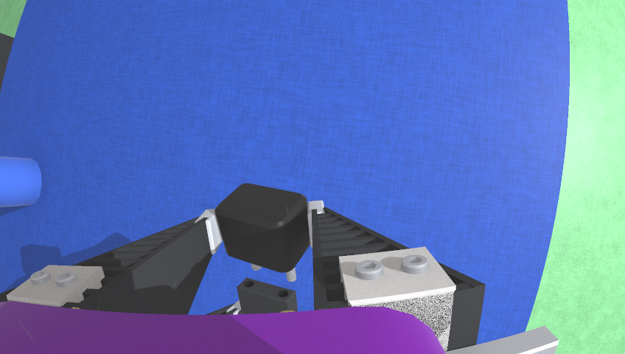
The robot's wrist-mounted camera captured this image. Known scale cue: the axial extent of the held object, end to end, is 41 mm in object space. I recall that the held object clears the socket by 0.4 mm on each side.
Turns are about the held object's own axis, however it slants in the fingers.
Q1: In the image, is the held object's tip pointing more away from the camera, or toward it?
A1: away
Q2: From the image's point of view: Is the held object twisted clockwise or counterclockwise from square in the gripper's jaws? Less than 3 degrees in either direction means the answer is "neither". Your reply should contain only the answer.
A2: clockwise
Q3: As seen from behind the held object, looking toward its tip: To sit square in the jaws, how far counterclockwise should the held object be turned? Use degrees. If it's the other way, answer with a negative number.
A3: +27.5
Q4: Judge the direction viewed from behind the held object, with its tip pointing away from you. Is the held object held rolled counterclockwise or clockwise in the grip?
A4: clockwise
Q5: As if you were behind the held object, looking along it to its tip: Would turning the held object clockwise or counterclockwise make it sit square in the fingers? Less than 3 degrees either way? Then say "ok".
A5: counterclockwise
